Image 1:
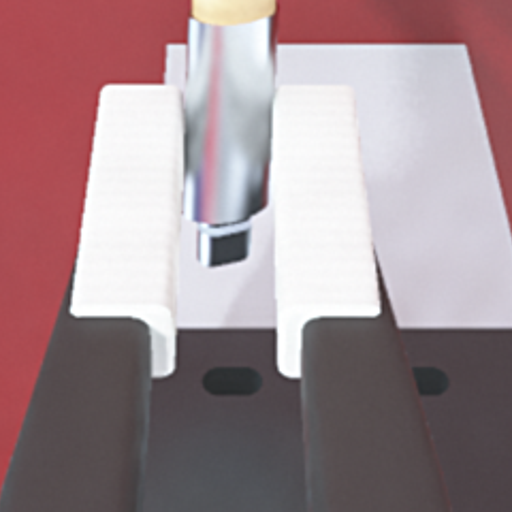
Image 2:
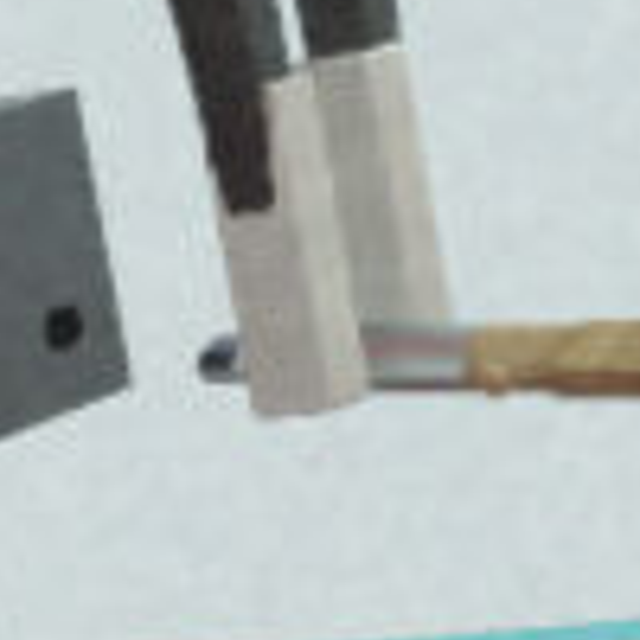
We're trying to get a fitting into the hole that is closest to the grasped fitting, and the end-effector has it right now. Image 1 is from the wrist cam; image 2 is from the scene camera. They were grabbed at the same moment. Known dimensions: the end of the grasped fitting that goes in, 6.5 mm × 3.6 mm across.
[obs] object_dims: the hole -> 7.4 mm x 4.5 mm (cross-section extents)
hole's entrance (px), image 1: [232, 381]
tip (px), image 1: [223, 255]
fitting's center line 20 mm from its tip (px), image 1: [229, 111]
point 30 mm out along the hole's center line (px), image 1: [231, 198]
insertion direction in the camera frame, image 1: [0.00, 0.76, 0.65]
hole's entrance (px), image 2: [63, 327]
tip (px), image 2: [212, 358]
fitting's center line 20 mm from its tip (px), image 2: [379, 358]
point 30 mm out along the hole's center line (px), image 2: [310, 301]
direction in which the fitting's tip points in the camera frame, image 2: [-0.79, 0.01, 0.62]
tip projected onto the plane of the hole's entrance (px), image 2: [76, 371]
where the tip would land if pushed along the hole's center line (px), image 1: [224, 350]
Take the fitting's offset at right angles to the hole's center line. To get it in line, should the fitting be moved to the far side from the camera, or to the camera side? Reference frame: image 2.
To the camera side, 2 mm.
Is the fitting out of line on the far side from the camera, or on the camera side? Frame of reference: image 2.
On the far side from the camera, 2 mm.
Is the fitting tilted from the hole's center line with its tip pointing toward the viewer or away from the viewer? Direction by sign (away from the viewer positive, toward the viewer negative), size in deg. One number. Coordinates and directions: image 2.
2
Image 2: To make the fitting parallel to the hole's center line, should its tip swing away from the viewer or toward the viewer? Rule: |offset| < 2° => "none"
none
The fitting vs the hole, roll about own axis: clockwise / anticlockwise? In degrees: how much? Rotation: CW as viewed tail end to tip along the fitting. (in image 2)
21° anticlockwise
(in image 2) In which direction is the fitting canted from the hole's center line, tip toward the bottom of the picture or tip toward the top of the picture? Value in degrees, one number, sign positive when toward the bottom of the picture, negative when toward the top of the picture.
-5
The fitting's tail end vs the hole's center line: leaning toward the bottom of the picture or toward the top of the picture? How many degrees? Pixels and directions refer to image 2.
5° down
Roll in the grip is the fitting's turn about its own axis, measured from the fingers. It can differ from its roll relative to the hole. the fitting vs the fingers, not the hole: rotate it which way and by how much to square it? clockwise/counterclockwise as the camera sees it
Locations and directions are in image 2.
clockwise, 21°
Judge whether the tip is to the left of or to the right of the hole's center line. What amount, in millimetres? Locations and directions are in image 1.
1 mm left
